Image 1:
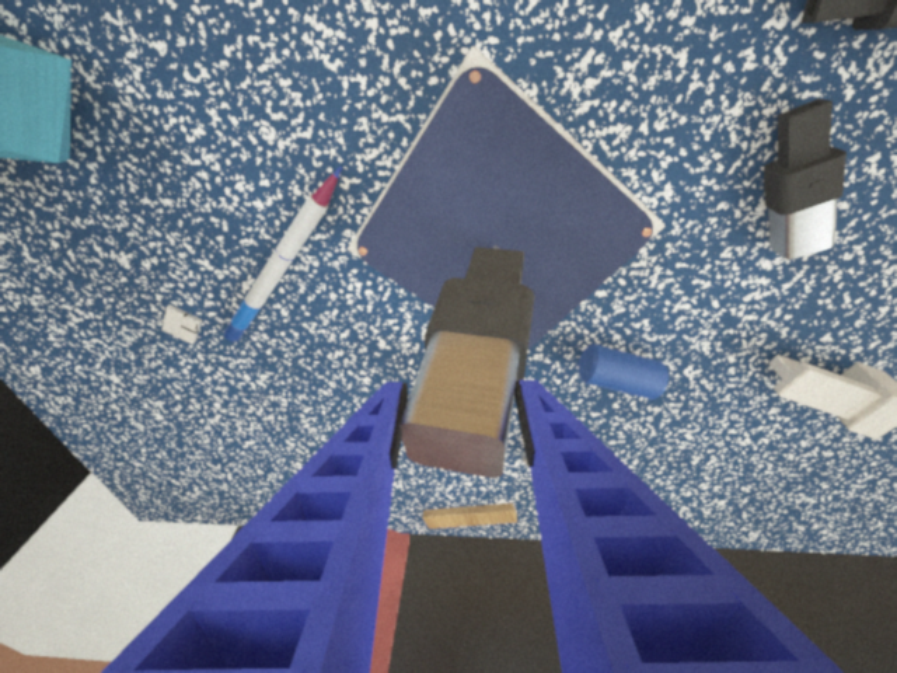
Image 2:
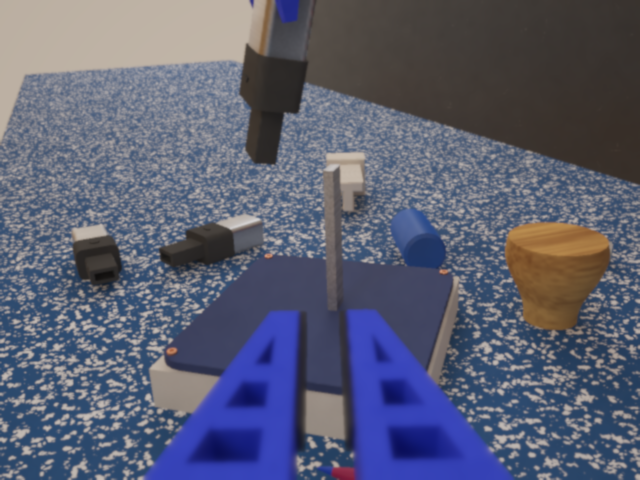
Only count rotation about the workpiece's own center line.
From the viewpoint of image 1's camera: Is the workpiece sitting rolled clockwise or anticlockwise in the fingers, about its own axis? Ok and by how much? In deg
anticlockwise, 2°

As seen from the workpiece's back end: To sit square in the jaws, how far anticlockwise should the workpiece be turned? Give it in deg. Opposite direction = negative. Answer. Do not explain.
-2

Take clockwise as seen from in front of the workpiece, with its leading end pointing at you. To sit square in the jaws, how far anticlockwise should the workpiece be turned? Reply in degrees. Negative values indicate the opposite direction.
2

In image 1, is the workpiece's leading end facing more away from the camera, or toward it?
away
